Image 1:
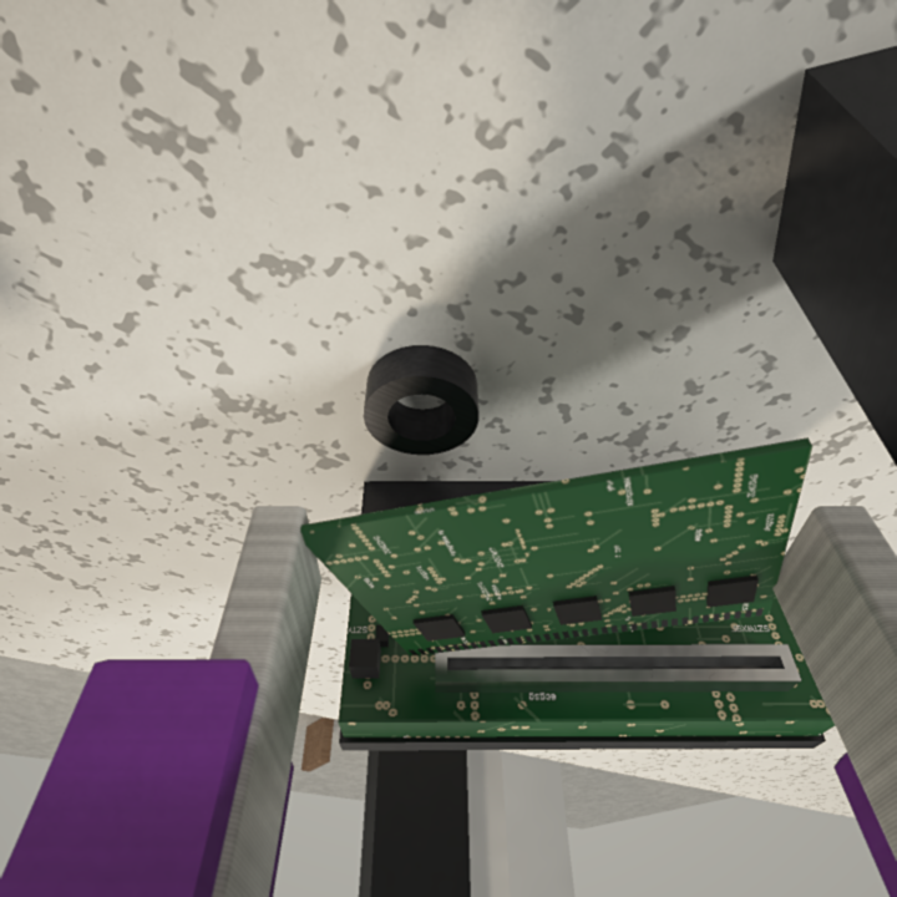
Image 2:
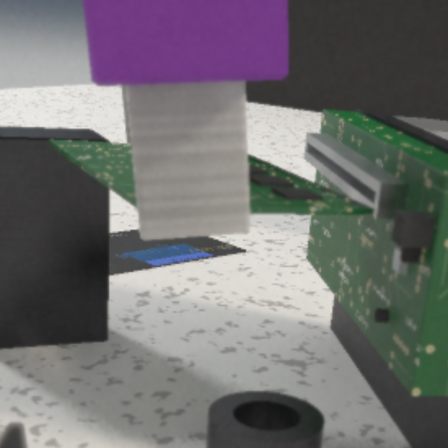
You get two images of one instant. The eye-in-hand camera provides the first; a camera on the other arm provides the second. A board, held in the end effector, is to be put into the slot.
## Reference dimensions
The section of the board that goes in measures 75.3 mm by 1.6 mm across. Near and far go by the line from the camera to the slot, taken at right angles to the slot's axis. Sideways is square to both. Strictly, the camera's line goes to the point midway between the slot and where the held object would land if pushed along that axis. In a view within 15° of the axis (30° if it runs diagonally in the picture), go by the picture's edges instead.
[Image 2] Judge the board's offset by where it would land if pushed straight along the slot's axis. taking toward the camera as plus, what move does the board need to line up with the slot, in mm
-10 mm
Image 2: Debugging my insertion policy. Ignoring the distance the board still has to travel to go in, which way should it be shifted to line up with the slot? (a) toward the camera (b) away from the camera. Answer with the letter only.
b
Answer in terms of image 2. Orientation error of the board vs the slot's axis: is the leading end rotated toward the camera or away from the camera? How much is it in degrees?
Away, 17 degrees
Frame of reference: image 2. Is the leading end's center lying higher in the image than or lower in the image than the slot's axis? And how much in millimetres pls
Lower, 3 mm
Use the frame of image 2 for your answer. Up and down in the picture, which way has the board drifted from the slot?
Down
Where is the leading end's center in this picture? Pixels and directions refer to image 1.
(578, 633)
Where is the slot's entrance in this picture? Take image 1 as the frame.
(615, 662)
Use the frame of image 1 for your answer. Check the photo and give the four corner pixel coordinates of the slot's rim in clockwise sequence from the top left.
(448, 657), (778, 656), (783, 668), (448, 670)
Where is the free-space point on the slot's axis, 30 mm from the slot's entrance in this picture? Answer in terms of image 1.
(648, 603)
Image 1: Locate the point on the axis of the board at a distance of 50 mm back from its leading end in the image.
(536, 512)
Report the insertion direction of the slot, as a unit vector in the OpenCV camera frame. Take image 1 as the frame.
[0.00, 0.64, 0.76]
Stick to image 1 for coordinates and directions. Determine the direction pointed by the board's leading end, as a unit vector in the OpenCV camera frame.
[0.29, 0.60, 0.75]
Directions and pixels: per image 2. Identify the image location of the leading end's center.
(297, 177)
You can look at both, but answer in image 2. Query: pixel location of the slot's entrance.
(336, 168)
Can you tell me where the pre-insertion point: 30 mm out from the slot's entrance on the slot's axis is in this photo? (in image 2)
(230, 161)
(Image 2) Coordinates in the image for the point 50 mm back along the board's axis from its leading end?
(115, 171)
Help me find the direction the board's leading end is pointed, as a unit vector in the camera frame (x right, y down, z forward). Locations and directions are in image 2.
[0.88, -0.09, 0.47]
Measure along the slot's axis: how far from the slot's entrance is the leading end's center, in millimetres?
13 mm
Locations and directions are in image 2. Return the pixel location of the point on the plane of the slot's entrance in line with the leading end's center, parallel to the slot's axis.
(345, 180)
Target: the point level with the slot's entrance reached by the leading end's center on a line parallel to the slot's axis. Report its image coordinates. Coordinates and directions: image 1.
(568, 657)
